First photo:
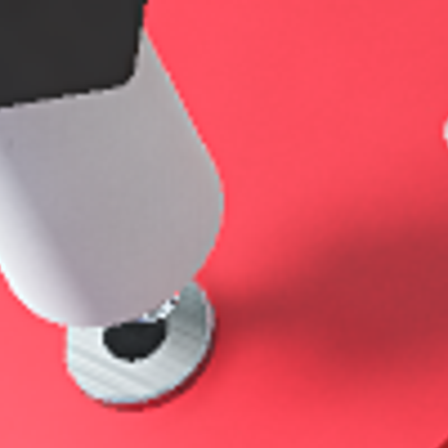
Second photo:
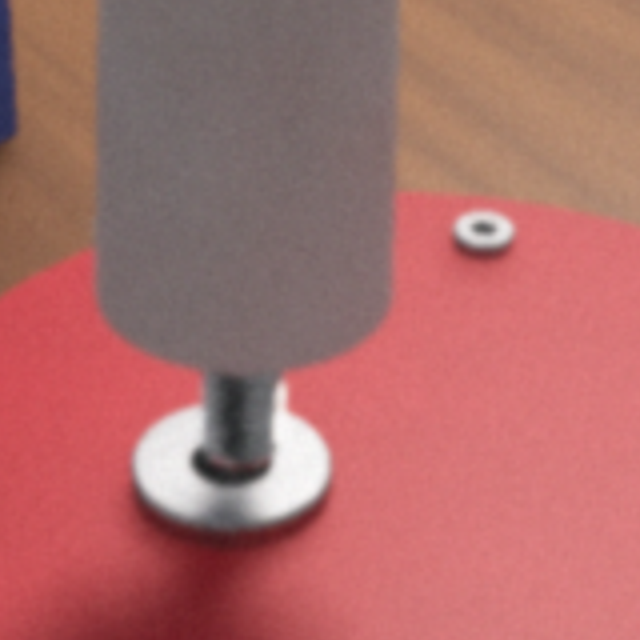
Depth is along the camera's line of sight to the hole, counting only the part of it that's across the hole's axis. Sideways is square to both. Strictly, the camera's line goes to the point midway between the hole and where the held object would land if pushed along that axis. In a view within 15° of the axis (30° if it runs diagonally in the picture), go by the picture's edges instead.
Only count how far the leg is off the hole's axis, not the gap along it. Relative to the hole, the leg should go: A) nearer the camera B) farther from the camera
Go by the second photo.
B

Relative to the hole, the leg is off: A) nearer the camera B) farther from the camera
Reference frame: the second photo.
A

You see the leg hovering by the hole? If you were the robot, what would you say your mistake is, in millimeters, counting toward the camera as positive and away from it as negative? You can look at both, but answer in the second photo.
+3 mm

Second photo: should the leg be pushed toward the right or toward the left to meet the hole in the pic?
toward the left

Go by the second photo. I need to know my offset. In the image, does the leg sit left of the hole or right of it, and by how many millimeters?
Right of it, 1 mm

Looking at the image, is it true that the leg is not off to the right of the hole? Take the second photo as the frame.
No
